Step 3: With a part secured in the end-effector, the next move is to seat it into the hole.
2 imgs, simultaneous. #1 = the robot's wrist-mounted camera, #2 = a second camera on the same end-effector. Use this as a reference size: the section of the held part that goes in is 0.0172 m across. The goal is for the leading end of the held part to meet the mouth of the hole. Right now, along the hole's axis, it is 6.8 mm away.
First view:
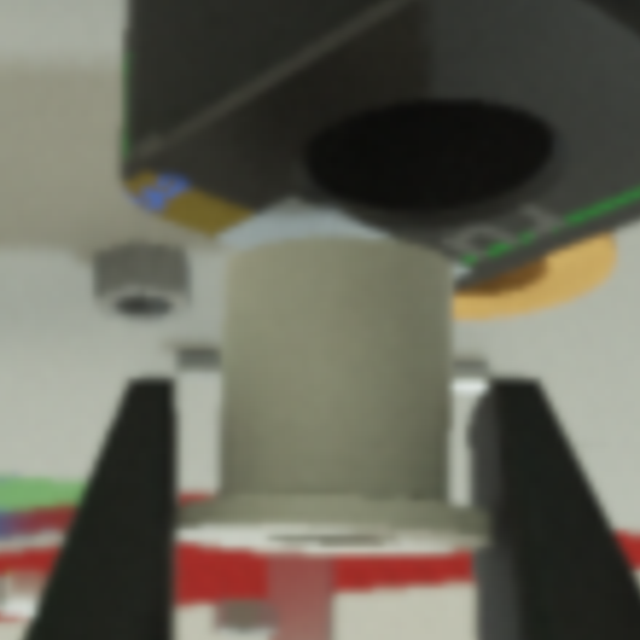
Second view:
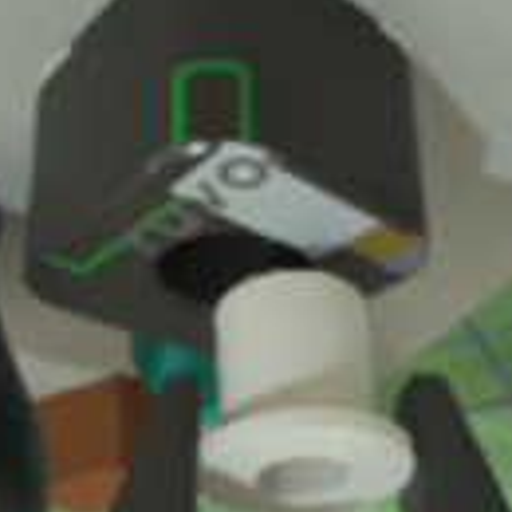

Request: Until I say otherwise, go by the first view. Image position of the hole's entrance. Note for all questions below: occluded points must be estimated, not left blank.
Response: [427, 170]
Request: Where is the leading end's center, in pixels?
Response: [337, 270]
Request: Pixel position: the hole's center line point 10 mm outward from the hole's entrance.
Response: [433, 294]
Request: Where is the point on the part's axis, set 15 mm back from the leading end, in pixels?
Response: [333, 466]
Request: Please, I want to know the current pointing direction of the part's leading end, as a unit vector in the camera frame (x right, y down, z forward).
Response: [0.03, -0.99, 0.15]
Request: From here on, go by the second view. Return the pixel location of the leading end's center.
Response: [289, 316]
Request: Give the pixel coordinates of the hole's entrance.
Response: [231, 278]
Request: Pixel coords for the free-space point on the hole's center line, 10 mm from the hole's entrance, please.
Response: [232, 353]
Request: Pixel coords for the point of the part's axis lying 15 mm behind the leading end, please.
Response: [299, 431]
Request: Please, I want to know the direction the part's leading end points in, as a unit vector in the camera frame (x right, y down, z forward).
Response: [-0.03, -0.88, 0.47]
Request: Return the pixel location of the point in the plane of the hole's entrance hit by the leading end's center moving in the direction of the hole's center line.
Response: [287, 265]
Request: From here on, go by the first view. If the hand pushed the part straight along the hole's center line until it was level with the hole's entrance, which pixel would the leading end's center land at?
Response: [336, 189]
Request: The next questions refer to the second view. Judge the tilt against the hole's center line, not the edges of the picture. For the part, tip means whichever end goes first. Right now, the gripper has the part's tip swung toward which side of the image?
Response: Left
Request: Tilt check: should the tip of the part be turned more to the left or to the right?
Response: right
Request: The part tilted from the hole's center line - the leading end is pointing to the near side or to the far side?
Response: far side
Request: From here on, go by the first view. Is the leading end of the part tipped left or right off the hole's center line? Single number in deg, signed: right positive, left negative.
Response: +3
